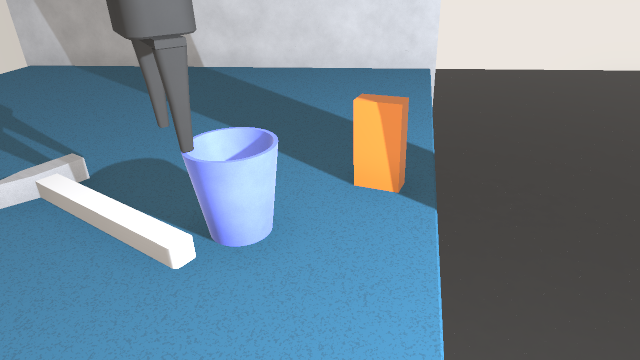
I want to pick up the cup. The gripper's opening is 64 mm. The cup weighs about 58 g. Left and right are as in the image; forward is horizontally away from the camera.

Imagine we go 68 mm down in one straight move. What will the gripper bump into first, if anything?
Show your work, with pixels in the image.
Path of the gripper's tip: [174, 137] to [188, 209]
Height above the table: 83 mm to 15 mm
After 3 mm, a finger hits the cup at [184, 153].
Answer: The cup
